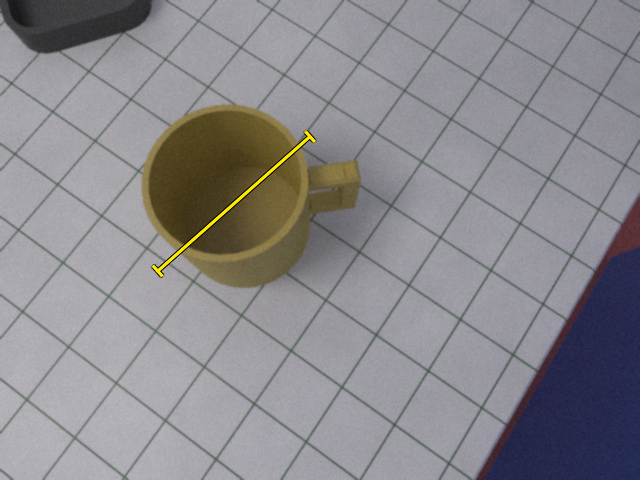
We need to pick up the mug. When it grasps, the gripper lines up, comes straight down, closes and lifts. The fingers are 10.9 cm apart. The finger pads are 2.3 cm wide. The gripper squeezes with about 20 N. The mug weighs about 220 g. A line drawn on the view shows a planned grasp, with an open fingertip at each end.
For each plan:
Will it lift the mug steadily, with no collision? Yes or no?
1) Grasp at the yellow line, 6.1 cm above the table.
Yes
